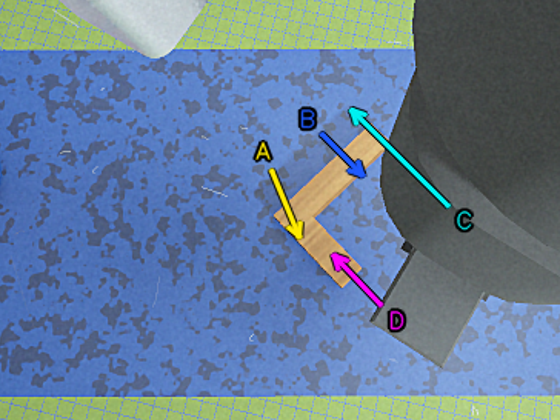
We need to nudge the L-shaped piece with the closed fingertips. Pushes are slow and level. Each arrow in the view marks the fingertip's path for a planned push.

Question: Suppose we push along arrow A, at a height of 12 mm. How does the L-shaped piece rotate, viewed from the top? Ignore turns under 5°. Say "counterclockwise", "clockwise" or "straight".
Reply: counterclockwise
